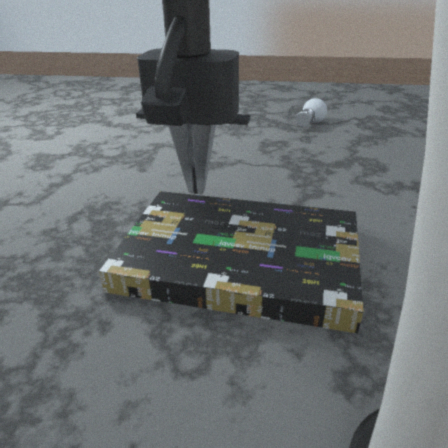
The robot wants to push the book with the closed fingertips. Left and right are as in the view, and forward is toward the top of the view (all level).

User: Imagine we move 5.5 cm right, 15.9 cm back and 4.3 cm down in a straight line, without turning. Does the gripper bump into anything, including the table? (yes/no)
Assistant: yes
